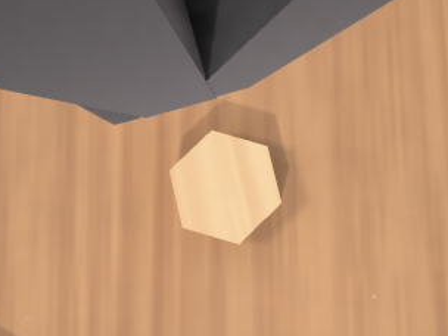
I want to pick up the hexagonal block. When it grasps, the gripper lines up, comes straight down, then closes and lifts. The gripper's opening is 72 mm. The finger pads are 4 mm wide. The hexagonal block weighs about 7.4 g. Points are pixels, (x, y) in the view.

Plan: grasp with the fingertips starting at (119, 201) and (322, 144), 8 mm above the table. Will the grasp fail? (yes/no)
no
